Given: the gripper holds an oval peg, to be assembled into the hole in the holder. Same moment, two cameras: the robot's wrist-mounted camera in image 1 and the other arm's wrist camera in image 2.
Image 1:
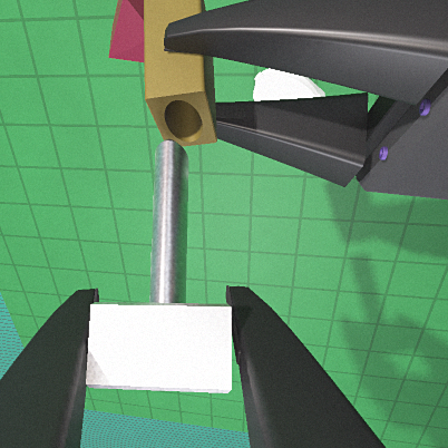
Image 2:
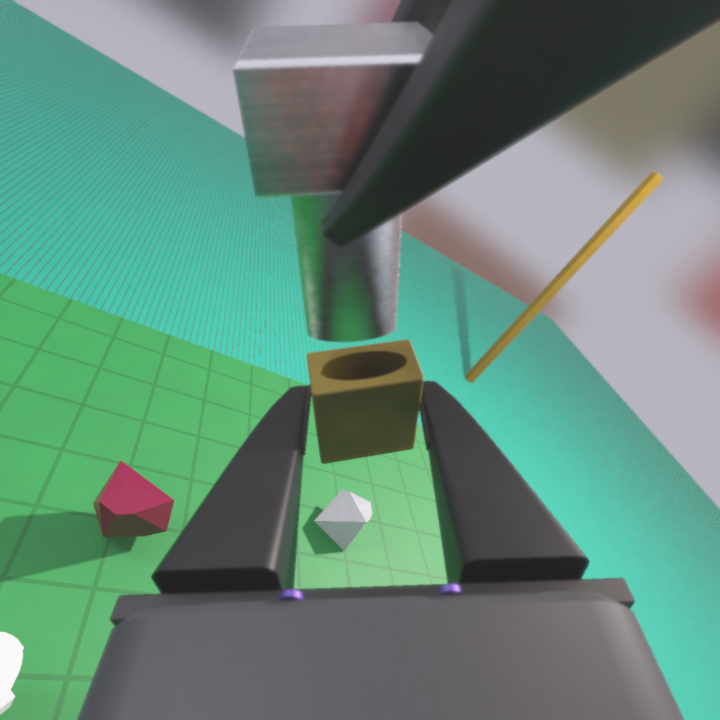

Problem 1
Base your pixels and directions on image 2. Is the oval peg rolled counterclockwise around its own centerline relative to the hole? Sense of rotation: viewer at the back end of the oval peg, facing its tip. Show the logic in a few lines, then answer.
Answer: Across its tip, its midline runs from (312, 335) to (391, 330)
Matched to the hole, that would run from (312, 337) to (390, 327)
So it's rolled about 5° clockwise
Answer: No

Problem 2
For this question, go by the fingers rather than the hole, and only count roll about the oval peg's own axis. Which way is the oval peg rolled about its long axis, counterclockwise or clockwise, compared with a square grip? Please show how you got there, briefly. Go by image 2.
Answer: Across its tip, its midline runs from (312, 335) to (391, 330)
Square in the fingers, that would run from (312, 332) to (391, 332)
So it's rolled about 6° counterclockwise
Answer: Counterclockwise

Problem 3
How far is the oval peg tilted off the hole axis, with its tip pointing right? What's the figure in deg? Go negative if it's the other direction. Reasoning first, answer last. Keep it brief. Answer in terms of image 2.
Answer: Tip at (351, 332)
50 mm back along its center line: (346, 179)
If it were straight, that would be at (347, 184)
The difference has a component of 1.2 px left
At about 4.02 px/mm, that's 1.2 / 4.02 = 0.3 mm
Its back end leans asin(0.3 / 50) = 0° that way
Answer: 0

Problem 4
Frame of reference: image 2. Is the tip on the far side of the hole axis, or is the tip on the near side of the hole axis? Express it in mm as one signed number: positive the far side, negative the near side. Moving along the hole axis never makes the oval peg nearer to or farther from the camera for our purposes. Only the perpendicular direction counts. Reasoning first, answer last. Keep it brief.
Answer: Image 2: tip at (351, 332), hole at (363, 365)
Image 1: tip at (172, 156), hole at (184, 122)
Let g be the gap along the axis, d the offset away from image 2's camera, and s the offset to the right in image 2
s ≈ -3.7 mm
In image 2 it looks 10.6 mm out along the axis: 0.68 g + 0.73 d + 0.01 s = 10.6
In image 1 it looks -4.5 mm across the axis (right is positive): -1.0 d + 0.02 s = -4.5
Solving: g = 10.9 mm, d = 4.4 mm
Answer: +4.4

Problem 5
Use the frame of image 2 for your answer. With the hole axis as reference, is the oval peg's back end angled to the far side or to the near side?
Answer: Far side
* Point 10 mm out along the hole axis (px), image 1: (184, 148)
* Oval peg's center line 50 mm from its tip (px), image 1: (168, 297)
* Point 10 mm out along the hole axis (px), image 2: (363, 343)
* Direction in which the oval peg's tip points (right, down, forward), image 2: [0.01, 0.73, 0.69]
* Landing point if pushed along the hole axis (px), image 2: (352, 355)
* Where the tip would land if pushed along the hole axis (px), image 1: (171, 128)

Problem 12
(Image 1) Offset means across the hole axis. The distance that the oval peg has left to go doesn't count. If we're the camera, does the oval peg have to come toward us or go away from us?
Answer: toward us

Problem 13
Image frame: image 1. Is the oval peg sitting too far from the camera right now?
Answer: Yes
